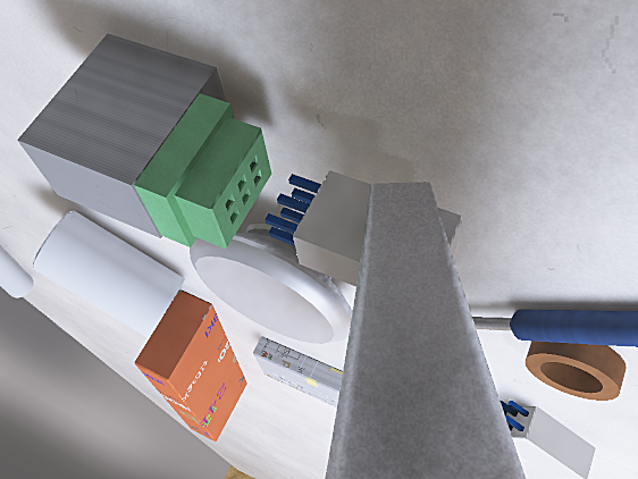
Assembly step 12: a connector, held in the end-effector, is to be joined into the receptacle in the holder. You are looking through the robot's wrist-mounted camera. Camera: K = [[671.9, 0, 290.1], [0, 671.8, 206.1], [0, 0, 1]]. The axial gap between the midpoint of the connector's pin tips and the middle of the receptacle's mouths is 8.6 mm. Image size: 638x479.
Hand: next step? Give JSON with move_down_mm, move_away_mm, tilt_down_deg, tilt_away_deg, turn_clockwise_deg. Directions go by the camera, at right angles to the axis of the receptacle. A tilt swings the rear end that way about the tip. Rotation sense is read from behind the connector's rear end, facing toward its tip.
{"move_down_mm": -0.2, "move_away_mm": 0.1, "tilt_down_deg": 0, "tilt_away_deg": 0, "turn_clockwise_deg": 0}

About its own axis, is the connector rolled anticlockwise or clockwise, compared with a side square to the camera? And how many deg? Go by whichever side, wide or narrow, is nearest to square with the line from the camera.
27° clockwise
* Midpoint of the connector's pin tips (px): (280, 204)
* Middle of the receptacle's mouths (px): (244, 190)
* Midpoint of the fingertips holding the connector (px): (397, 222)
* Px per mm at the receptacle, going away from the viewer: 1.9
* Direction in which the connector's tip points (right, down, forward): [-0.89, -0.33, 0.33]
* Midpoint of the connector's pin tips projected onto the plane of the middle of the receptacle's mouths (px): (243, 191)
